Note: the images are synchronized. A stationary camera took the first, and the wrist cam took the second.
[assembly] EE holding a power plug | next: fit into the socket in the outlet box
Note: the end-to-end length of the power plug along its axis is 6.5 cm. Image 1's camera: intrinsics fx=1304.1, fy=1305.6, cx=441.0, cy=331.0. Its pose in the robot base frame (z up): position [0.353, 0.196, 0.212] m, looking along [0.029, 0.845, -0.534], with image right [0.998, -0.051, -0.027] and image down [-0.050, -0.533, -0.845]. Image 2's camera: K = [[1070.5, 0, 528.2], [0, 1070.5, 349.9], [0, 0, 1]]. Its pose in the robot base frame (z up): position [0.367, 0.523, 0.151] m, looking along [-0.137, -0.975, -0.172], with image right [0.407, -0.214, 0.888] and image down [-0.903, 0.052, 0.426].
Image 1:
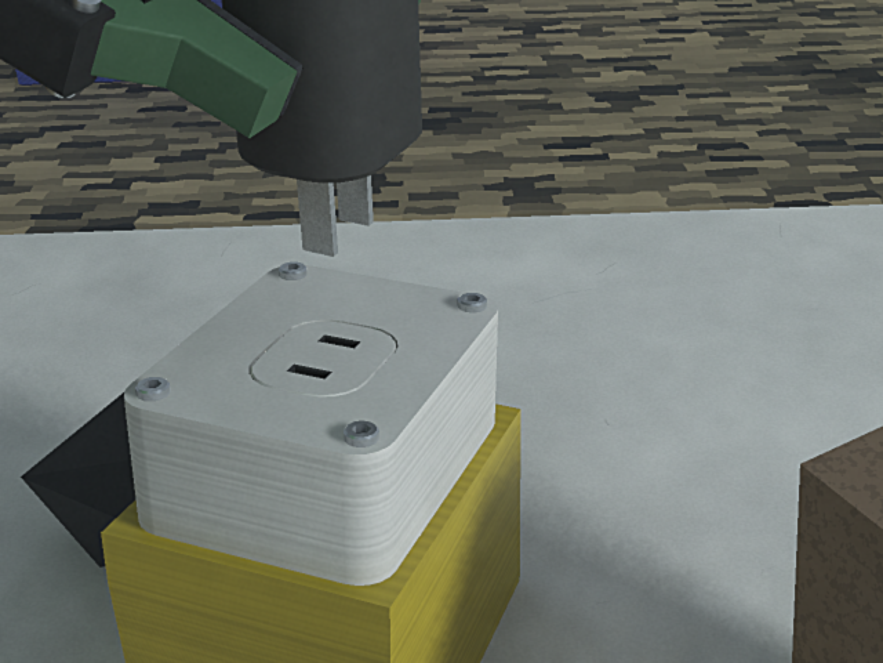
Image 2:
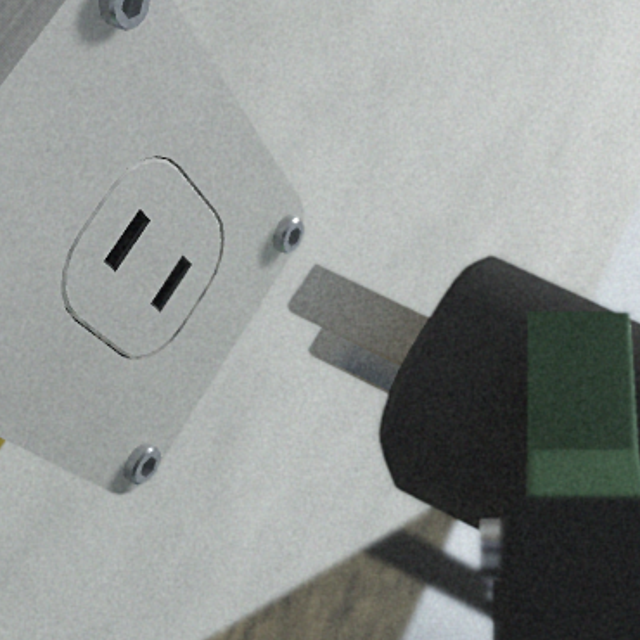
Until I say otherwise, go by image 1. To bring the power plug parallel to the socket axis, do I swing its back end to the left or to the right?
right

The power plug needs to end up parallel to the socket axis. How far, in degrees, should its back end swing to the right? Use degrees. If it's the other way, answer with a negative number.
2

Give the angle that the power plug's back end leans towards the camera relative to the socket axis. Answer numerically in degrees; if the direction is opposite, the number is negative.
4

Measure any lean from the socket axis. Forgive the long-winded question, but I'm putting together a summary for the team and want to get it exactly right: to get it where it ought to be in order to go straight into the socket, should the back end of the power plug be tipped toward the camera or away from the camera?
Away

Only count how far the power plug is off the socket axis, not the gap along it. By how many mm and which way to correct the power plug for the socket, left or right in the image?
3.3 mm left

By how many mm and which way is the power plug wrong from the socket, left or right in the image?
3.3 mm right

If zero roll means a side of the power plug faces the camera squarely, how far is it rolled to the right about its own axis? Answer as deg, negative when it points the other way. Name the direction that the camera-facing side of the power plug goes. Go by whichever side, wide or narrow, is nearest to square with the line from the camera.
-32

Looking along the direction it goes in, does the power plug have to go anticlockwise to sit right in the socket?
Yes
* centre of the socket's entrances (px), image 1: (324, 356)
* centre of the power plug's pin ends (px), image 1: (338, 237)
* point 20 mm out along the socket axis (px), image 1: (320, 257)
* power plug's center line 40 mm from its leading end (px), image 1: (323, 17)
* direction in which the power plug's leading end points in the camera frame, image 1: [0.02, 0.85, 0.53]
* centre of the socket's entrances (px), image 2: (150, 263)
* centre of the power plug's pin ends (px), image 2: (310, 310)
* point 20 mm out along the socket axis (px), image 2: (278, 323)
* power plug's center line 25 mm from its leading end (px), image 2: (491, 398)
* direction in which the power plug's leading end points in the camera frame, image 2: [-0.89, -0.42, 0.18]
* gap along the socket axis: 23.6 mm
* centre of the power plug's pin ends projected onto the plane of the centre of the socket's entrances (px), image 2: (157, 239)
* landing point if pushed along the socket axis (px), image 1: (342, 355)
